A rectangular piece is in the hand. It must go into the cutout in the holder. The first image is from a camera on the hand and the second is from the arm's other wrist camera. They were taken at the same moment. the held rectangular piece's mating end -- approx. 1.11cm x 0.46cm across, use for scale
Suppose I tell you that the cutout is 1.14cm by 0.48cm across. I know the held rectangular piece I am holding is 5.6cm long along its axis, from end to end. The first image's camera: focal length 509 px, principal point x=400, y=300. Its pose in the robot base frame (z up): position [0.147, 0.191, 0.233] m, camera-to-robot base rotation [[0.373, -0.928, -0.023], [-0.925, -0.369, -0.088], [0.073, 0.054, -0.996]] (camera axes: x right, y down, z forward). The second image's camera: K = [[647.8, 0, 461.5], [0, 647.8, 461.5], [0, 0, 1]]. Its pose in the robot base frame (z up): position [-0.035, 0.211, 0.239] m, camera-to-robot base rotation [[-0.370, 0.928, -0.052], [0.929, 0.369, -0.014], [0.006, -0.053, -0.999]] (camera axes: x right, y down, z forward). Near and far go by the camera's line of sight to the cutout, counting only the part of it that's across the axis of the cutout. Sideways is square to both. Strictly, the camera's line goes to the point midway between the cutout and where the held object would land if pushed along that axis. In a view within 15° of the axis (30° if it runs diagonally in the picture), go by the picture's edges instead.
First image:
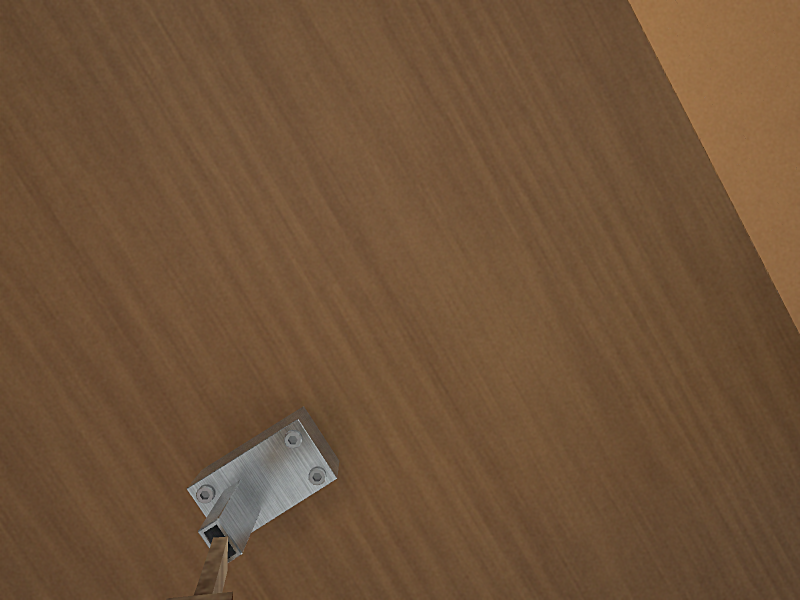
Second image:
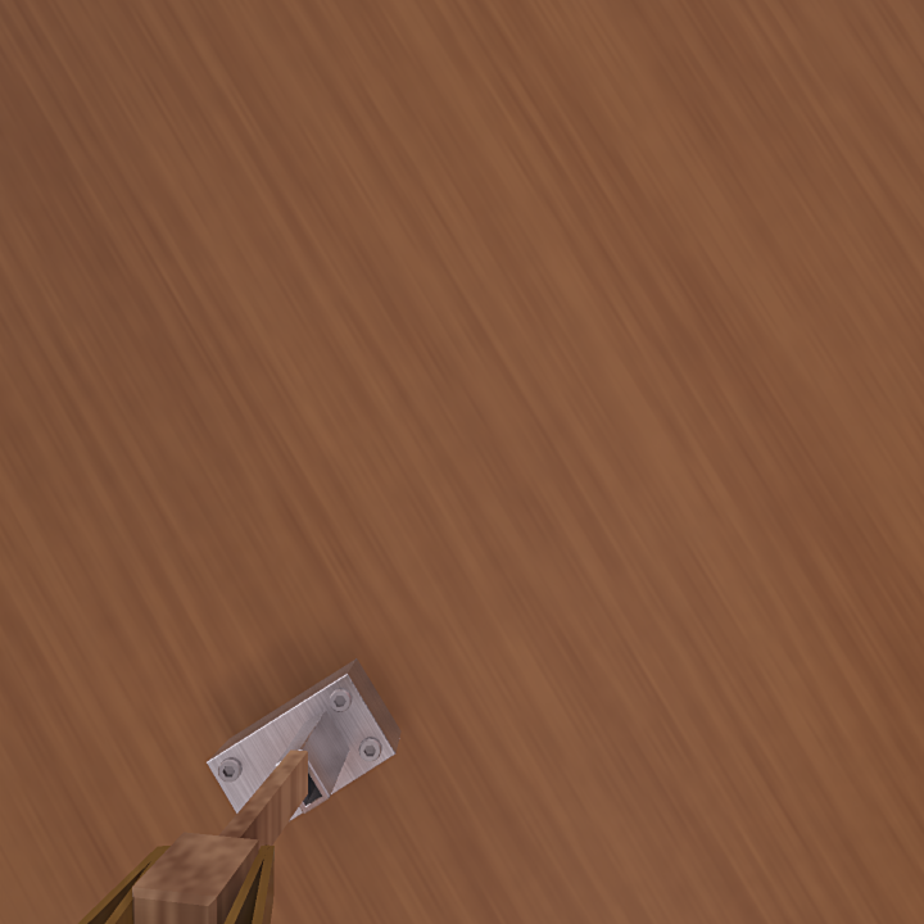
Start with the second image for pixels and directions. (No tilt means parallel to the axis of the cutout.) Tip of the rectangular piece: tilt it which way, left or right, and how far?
5° to the left
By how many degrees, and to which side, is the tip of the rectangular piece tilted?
5° to the right
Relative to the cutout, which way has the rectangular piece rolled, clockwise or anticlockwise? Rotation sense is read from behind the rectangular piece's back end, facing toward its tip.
Clockwise
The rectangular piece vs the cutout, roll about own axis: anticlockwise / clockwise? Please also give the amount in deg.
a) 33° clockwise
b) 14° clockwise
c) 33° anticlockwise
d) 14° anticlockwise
a
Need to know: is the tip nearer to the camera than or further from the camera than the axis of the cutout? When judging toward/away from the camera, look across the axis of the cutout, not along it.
Nearer
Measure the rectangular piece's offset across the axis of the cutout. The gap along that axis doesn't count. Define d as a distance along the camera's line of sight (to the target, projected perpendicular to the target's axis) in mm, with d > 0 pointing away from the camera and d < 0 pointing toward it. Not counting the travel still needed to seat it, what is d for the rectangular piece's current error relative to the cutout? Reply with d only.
-2.5
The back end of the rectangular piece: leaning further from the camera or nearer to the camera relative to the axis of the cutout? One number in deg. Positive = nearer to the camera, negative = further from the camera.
-8
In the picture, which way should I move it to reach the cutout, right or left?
right
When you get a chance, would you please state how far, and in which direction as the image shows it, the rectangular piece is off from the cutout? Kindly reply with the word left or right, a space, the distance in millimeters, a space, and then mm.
left 1.9 mm
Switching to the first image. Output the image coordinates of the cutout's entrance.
x=219, y=543
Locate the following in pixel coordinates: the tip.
x=220, y=553
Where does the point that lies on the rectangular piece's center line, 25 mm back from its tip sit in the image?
x=208, y=595
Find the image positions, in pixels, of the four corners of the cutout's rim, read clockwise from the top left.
x=203, y=533, x=216, y=524, x=235, y=553, x=223, y=561
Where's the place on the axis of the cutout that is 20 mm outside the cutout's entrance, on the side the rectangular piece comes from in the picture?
x=200, y=580
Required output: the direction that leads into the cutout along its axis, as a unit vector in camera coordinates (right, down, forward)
[-0.07, -0.05, 1.00]
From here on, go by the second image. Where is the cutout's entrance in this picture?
x=302, y=782
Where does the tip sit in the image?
x=299, y=770
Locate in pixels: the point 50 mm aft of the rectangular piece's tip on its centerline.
x=192, y=912
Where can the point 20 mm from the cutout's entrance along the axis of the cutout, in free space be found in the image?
x=280, y=821
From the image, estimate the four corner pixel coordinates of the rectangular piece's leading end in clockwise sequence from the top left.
x=293, y=750, x=306, y=751, x=306, y=791, x=293, y=789
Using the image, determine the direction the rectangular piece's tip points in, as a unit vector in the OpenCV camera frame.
[0.14, -0.03, 0.99]
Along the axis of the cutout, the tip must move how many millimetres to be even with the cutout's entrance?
0.9 mm
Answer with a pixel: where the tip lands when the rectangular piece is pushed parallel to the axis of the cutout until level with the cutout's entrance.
x=300, y=769
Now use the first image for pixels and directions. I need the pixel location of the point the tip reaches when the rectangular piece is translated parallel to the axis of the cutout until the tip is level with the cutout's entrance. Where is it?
x=221, y=552
